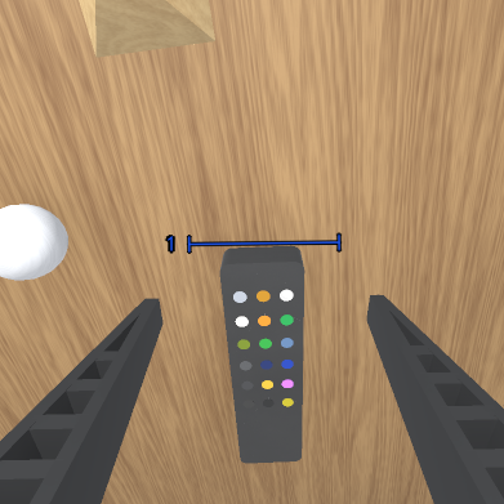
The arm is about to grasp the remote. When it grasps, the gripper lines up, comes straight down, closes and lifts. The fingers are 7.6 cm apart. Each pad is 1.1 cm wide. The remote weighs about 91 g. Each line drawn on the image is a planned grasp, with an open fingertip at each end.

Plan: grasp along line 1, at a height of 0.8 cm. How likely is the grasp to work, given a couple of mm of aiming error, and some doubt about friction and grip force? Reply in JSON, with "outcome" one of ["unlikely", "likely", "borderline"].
{"outcome": "unlikely"}
